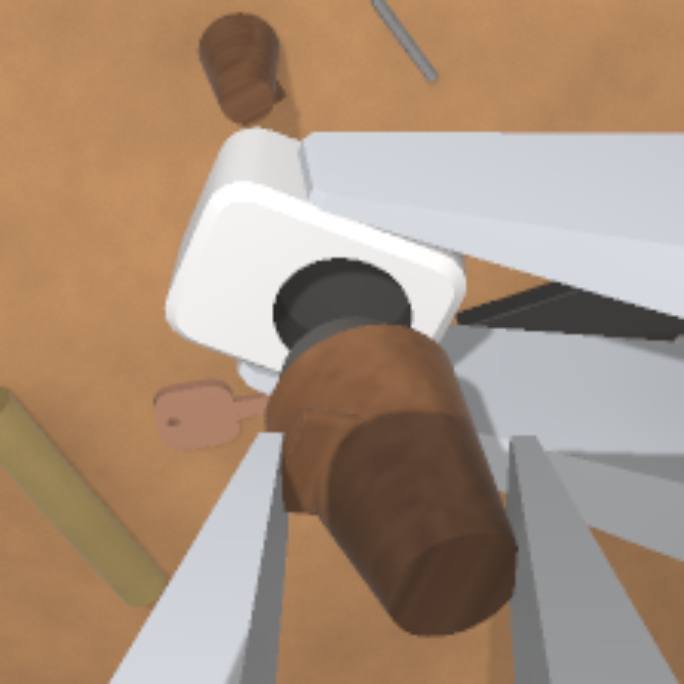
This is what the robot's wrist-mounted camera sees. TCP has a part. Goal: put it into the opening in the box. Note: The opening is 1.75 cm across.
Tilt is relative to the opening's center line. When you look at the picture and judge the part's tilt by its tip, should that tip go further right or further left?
The tip should go further right.

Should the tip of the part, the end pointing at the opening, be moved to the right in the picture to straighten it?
Yes

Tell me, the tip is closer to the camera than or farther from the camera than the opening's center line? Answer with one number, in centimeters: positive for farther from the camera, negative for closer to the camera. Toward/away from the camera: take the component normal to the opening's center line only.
0.0

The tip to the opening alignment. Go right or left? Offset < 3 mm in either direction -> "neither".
neither

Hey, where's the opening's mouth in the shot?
[342, 316]

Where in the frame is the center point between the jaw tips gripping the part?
[397, 480]

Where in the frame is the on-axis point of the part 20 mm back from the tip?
[398, 477]

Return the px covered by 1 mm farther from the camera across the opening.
6.5

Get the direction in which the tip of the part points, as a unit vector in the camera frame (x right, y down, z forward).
[-0.35, -0.44, 0.83]

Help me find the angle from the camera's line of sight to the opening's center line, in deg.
34.8

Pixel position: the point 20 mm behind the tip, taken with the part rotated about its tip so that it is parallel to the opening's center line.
[335, 481]

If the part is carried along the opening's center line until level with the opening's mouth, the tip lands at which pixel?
[346, 317]
